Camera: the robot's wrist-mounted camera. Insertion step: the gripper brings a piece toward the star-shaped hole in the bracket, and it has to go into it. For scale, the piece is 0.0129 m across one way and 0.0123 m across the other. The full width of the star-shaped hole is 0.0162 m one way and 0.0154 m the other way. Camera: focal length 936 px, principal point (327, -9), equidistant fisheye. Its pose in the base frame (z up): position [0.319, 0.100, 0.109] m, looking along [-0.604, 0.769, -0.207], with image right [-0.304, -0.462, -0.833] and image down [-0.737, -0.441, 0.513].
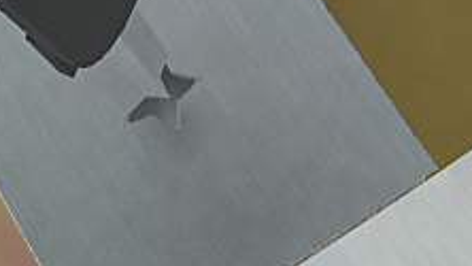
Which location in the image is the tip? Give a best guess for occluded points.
(139, 77)

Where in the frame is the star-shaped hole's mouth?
(155, 90)

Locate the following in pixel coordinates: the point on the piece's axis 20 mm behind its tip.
(115, 51)

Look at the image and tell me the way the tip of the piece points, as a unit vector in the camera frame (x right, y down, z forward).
[0.00, 0.30, 0.95]

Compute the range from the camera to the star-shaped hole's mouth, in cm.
18.8 cm

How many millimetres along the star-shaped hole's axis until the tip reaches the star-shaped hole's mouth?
17 mm

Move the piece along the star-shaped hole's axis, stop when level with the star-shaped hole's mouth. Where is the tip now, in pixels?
(153, 98)

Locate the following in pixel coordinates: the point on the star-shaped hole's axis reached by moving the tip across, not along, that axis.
(141, 68)

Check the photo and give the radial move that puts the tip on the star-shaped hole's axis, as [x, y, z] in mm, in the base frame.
[0.8, 1.0, -1.2]

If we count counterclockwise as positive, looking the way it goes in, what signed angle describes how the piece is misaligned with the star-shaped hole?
25°

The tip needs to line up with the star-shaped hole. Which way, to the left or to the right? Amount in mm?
0 mm

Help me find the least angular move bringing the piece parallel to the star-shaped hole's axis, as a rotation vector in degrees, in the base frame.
[1, 2, 0]

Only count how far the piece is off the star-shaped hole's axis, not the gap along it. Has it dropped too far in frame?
Yes

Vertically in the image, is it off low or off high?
Low

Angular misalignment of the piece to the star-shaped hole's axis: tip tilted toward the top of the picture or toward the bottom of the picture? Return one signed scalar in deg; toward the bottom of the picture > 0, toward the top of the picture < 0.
-2

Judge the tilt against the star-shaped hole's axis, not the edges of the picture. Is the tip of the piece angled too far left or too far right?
Too far right

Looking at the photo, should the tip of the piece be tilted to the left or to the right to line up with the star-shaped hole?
To the left.
